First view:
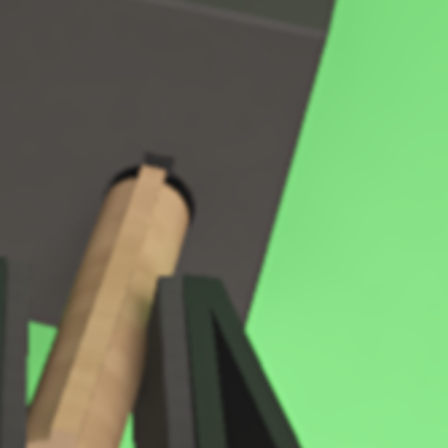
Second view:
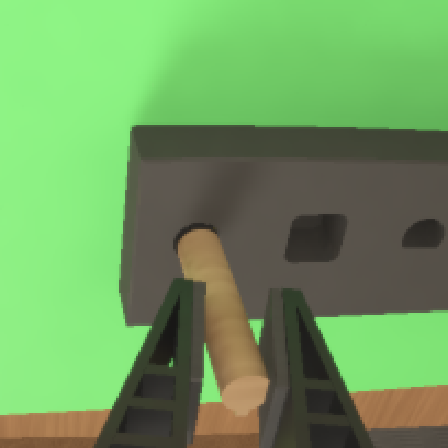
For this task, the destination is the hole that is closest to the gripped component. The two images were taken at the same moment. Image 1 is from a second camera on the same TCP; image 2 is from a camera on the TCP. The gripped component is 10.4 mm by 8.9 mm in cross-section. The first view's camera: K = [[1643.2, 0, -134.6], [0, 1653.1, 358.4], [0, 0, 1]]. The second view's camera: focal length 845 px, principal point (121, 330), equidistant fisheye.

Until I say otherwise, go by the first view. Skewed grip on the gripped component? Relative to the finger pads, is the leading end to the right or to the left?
right
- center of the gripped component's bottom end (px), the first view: (144, 215)
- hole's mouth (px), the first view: (148, 204)
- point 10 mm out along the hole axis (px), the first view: (129, 259)
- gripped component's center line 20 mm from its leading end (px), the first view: (105, 331)
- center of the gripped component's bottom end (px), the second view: (198, 246)
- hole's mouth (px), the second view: (197, 241)
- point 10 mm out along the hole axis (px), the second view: (207, 272)
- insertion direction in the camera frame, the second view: [-0.13, -0.68, 0.72]
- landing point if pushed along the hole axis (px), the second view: (197, 241)
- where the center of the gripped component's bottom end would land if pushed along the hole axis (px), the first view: (148, 205)
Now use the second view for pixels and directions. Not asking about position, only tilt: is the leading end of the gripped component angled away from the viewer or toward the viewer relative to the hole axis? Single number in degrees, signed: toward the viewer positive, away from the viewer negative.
0.0
